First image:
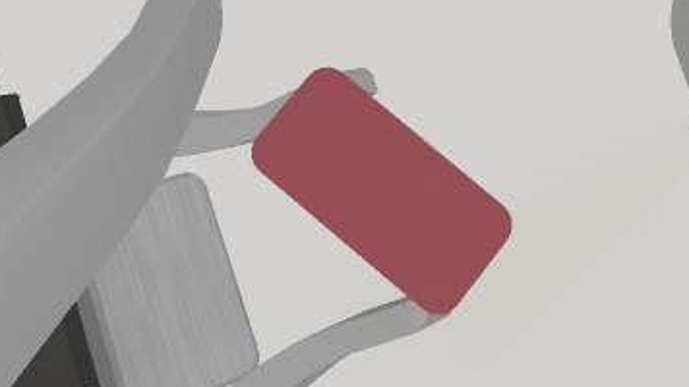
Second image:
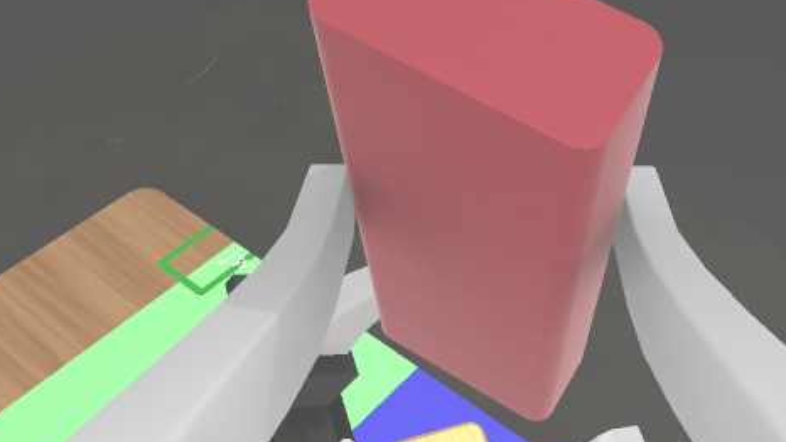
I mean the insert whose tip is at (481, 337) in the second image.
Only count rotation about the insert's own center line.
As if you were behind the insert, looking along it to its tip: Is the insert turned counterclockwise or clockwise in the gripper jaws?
Clockwise
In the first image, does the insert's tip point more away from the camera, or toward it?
Toward
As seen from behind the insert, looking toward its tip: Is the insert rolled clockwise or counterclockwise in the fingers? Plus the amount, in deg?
31° clockwise
